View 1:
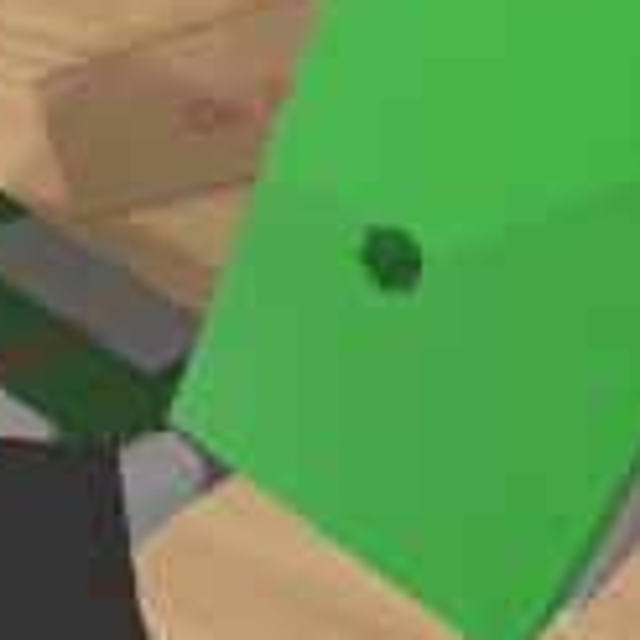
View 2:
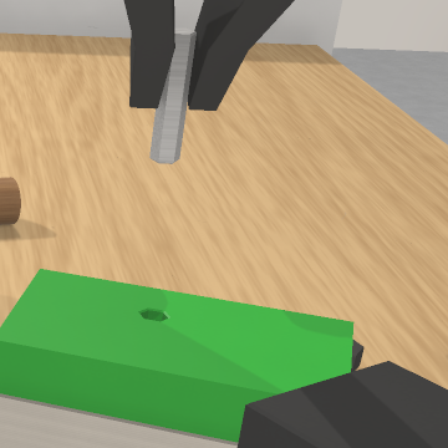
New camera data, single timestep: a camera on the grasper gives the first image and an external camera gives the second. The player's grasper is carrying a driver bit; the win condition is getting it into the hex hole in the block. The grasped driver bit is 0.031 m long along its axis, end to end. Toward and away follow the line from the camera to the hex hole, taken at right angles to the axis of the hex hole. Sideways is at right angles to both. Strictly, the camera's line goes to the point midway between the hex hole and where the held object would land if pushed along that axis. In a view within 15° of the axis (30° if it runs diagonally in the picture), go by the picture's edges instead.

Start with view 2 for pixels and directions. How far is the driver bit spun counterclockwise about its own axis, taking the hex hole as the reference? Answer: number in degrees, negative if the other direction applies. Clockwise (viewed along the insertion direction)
15
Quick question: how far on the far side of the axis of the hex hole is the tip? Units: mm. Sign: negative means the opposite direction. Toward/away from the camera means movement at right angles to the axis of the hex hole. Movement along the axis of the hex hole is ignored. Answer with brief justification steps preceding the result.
View 2: tip at [164, 159], hex hole at [154, 314]
View 1: tip at [173, 464], hex hole at [391, 259]
Let g be the gap along the axis, d the offset away from view 2's camera, and s the offset to the right in view 2
s ≈ -3.0 mm
In view 2 it looks 36.8 mm out along the axis: 0.91 g + 0.41 d = 36.8
In view 1 it looks 5.2 mm across the axis (down is positive): -0.81 d - 0.59 s = 5.2
Solving: g = 42.3 mm, d = -4.2 mm
Answer: -4.2
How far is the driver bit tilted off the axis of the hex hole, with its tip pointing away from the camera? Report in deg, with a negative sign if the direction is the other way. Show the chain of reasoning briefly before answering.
Tip at [164, 159]
30 mm back along its center line: [180, 34]
If it were straight, that would be at [182, 33]
The difference has a component of 1.3 px toward the camera
At about 0.9 px/mm, that's 1.3 / 0.9 = 1.4 mm
Its rear end leans asin(1.4 / 30) = 3° that way, so its tip points away from the camera
Answer: 3
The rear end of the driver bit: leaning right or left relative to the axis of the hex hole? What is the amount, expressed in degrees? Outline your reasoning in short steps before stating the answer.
Tip at [164, 159]
30 mm back along its center line: [180, 34]
If it were straight, that would be at [182, 33]
The difference has a component of 1.5 px left
At about 4.54 px/mm, that's 1.5 / 4.54 = 0.3 mm
Its rear end leans asin(0.3 / 30) = 1° that way, so its tip points right
Answer: Left, 1°
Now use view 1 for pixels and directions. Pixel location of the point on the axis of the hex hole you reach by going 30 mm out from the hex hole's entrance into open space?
[224, 361]
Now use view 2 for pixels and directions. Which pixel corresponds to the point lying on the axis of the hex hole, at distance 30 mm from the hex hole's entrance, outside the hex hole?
[170, 203]
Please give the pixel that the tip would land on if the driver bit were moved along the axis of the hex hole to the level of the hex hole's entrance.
[141, 319]
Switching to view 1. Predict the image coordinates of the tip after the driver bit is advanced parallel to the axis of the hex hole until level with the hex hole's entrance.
[418, 303]
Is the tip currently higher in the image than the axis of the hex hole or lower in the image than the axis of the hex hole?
Lower
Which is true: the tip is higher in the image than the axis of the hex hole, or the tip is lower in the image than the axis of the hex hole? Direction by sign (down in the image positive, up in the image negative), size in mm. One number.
5.2
